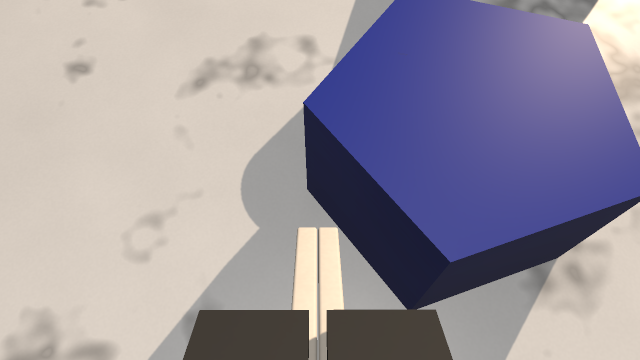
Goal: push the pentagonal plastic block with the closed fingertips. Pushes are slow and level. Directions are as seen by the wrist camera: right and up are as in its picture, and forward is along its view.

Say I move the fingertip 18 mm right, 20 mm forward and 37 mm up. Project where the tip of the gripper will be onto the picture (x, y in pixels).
(394, 82)

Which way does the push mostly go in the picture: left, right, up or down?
up

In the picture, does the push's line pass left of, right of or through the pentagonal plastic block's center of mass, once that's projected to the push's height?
Left of it

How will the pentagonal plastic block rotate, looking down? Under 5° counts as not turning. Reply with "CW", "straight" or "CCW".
CW
